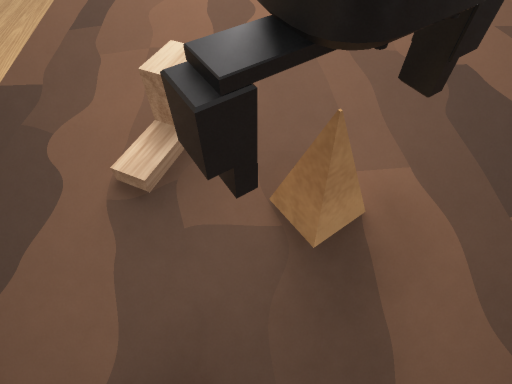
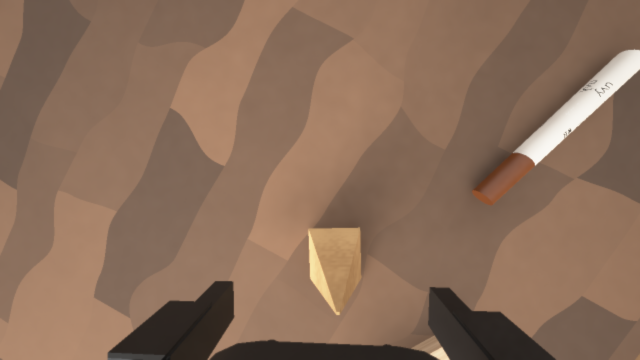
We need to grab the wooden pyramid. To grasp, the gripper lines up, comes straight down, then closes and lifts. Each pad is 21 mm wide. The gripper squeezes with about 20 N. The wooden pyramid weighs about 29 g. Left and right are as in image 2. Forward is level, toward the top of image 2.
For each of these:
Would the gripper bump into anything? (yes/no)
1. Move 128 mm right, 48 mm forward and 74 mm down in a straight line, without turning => yes
